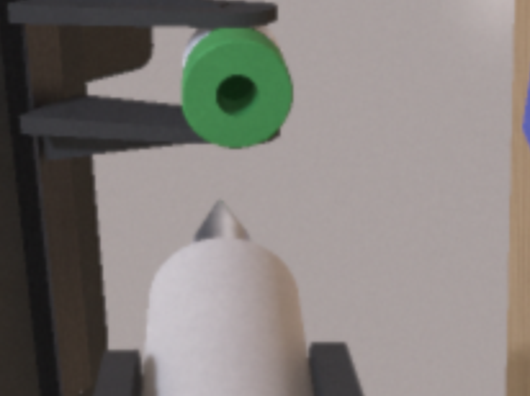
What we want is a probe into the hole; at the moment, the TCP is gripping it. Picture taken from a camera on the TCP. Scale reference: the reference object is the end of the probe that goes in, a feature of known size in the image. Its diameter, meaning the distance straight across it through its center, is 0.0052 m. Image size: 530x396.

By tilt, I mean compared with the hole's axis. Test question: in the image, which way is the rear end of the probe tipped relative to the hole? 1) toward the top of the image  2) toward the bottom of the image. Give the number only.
2
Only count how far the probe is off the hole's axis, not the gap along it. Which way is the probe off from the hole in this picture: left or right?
left
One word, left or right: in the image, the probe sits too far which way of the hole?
left
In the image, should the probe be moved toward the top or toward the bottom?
Bottom
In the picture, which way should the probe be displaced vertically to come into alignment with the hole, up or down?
Down
